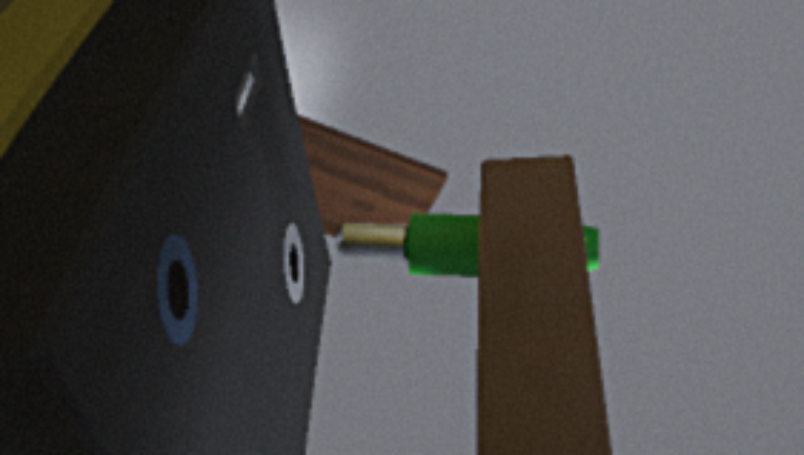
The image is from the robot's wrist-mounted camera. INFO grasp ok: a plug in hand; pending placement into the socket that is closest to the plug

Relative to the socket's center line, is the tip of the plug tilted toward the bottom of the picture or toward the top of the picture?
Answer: Up
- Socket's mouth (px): [294, 263]
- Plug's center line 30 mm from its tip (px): [538, 247]
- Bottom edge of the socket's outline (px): [295, 283]
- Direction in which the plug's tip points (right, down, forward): [-1.00, -0.03, -0.04]
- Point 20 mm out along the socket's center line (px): [424, 256]
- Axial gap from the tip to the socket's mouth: 7.2 mm
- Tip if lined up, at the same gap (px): [340, 261]
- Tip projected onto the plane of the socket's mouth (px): [293, 242]
